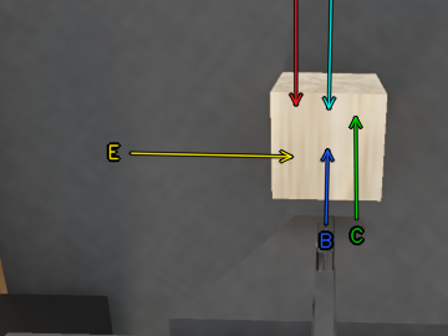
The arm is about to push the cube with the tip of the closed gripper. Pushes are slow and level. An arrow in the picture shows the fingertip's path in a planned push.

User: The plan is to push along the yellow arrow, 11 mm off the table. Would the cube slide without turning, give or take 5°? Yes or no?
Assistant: No
